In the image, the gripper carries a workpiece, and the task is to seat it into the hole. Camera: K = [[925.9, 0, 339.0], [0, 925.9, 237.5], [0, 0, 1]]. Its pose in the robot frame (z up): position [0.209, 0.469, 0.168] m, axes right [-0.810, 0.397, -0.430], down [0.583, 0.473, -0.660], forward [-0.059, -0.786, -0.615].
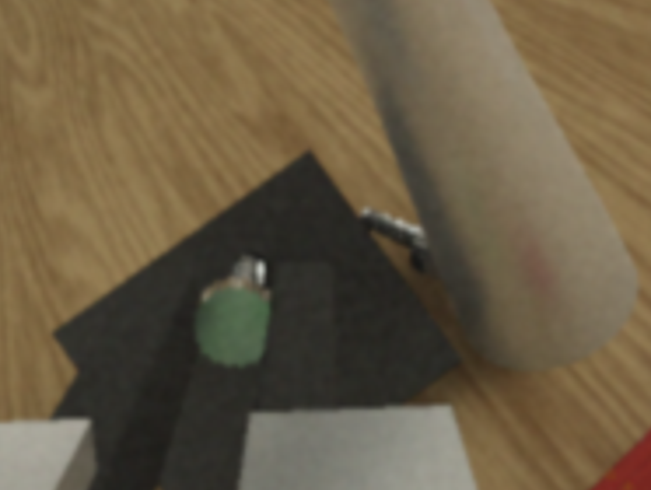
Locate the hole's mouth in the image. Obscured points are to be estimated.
(252, 270)

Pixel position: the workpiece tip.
(248, 269)

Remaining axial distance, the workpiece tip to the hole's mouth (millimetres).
Unclear when looking along the axis: roughly 0 to 16 mm. A look from the side would settle it.

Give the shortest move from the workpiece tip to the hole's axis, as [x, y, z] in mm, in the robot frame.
[-0.1, 0.0, 0.0]

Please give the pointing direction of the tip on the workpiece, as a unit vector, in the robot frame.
[-0.20, -0.89, -0.41]

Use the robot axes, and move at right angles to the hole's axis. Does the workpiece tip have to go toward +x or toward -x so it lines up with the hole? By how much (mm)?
0 mm

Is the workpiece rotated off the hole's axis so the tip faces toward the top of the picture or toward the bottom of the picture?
Up

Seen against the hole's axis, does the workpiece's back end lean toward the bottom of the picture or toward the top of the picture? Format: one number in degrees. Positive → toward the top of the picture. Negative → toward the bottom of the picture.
-19.3
